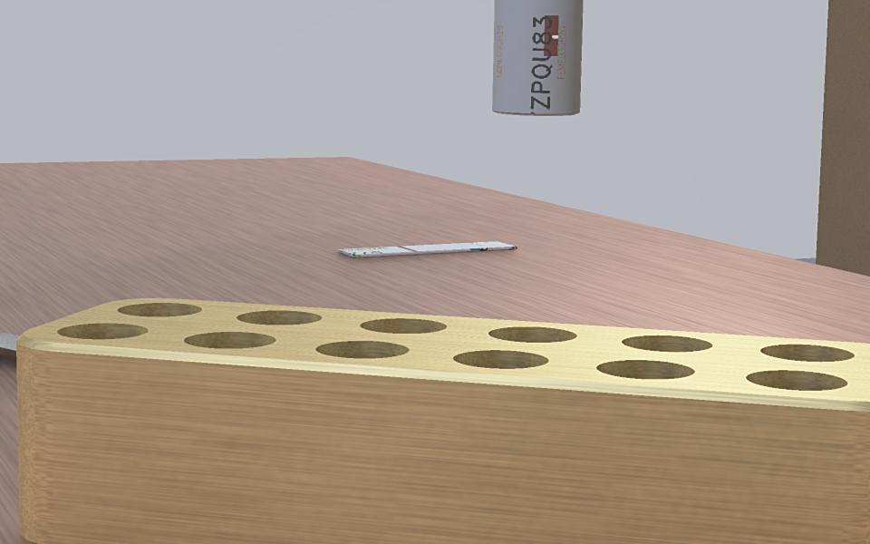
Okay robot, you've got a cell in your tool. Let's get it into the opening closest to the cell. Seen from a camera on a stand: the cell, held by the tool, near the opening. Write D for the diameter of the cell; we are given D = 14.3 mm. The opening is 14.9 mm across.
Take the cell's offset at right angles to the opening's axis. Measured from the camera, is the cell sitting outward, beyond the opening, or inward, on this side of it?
Inward
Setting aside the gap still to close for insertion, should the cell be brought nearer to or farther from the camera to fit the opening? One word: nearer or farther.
farther
